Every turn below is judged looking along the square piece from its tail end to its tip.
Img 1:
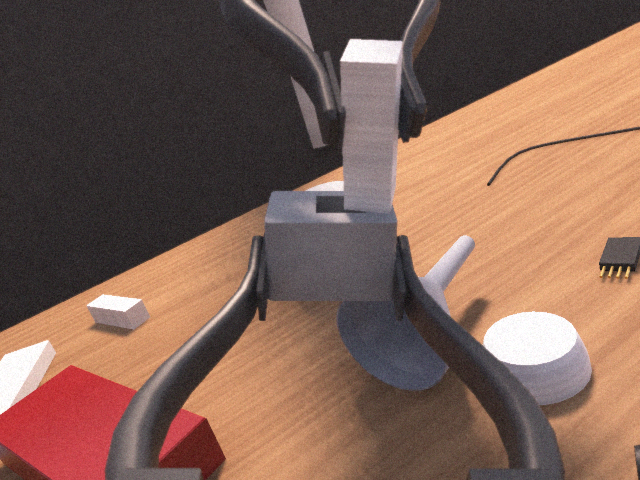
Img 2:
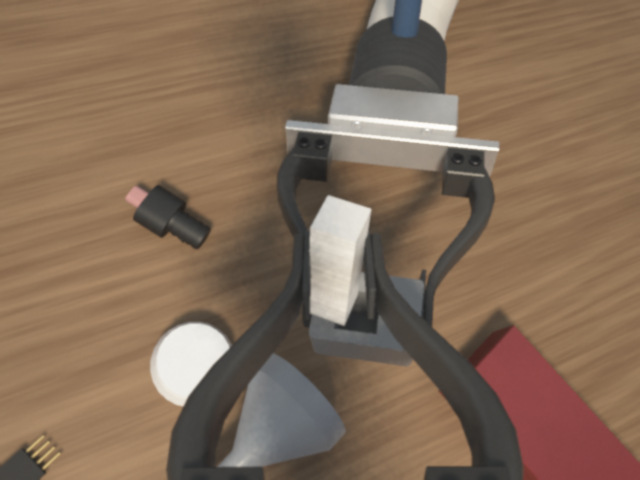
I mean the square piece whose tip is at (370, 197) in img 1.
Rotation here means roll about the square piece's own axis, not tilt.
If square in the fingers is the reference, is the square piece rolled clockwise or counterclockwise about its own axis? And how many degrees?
22 degrees clockwise
